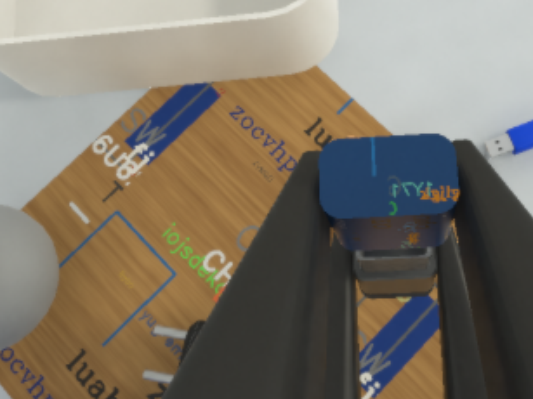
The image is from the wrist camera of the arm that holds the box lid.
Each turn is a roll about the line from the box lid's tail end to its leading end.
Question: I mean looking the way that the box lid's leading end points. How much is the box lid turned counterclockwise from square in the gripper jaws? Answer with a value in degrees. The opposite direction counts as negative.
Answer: -1
